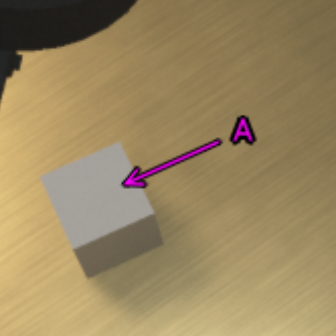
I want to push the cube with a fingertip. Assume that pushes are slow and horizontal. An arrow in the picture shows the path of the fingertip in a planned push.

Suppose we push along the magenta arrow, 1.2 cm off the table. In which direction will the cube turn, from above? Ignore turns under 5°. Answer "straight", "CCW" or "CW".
CCW
